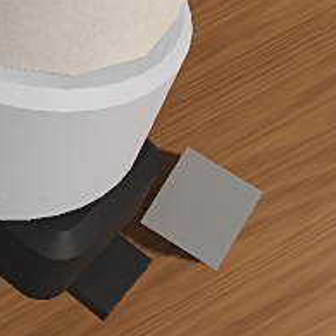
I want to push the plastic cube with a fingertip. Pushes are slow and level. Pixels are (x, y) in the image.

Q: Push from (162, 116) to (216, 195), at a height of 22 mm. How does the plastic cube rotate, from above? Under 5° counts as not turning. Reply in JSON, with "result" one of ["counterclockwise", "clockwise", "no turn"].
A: {"result": "clockwise"}
